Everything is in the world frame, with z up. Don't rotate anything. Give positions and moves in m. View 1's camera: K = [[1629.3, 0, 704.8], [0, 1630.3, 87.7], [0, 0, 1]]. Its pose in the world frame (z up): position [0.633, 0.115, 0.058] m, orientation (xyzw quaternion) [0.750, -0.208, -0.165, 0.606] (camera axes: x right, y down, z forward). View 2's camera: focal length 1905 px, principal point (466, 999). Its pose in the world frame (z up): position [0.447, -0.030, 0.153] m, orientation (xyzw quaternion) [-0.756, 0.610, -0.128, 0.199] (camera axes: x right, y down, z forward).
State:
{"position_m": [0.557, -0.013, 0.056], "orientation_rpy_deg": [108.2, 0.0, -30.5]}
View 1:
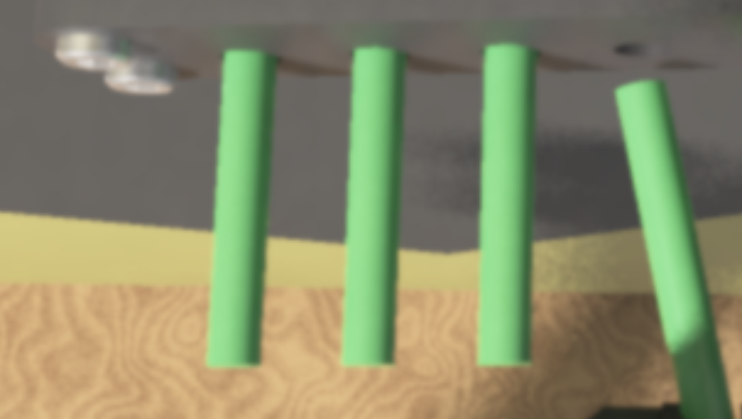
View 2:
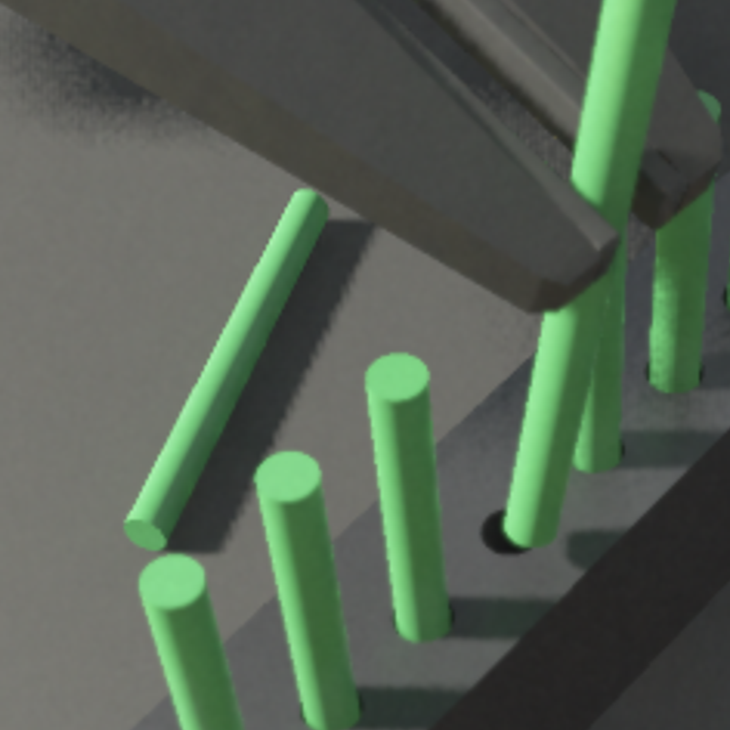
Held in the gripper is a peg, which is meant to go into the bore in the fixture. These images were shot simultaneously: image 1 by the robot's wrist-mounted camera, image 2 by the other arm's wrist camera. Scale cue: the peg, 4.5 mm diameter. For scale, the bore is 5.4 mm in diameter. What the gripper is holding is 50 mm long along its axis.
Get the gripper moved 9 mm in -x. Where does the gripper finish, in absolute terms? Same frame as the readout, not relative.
[0.548, -0.013, 0.056]
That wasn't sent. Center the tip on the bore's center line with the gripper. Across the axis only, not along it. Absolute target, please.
[0.559, -0.011, 0.056]
